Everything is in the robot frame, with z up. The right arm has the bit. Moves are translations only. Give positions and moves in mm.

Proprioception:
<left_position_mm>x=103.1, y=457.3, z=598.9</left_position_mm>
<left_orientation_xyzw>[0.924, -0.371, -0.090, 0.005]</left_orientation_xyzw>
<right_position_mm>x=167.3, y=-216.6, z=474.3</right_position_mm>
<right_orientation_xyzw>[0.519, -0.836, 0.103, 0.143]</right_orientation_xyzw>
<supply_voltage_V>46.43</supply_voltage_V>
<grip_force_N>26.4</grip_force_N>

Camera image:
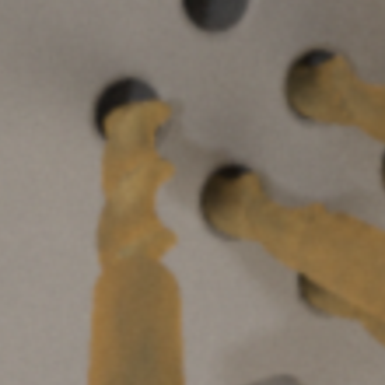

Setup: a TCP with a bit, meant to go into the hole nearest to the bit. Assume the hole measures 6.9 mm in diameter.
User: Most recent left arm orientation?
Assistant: [0.924, -0.371, -0.090, 0.005]
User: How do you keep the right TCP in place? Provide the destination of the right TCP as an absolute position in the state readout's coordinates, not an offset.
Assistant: x=167.3, y=-216.6, z=474.3
